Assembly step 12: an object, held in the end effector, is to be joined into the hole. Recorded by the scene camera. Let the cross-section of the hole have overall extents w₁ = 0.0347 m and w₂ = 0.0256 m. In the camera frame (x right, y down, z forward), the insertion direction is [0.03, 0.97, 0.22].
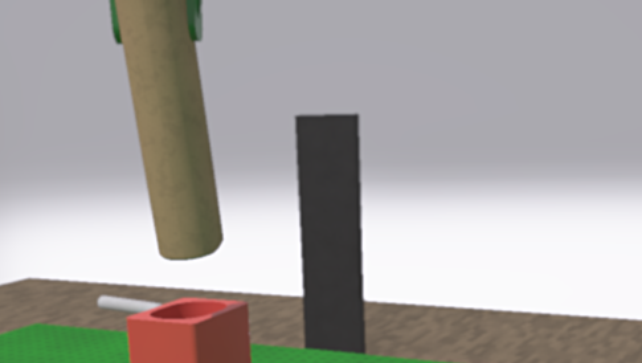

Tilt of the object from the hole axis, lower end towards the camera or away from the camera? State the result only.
Away

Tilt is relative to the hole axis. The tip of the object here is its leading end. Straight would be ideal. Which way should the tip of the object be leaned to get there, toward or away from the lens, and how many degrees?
Toward the lens, 7.4°

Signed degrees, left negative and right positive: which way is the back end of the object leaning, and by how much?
-5.0°

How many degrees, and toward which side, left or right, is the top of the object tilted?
5.0 degrees, left

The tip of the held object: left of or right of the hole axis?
Right

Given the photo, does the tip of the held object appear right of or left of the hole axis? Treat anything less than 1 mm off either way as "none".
Right

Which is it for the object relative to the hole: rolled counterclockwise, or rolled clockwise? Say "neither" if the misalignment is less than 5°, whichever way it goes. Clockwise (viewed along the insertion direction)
Counterclockwise

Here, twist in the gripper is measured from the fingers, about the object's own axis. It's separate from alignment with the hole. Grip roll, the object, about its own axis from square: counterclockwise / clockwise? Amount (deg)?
Counterclockwise, 1.0°

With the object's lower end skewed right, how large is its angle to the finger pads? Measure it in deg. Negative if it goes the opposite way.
3.3

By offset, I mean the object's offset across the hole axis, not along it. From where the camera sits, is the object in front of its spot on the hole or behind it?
in front

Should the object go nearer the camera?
No
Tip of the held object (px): x=192, y=248
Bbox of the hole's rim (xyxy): [150, 301, 226, 319]
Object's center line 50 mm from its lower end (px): x=171, y=115
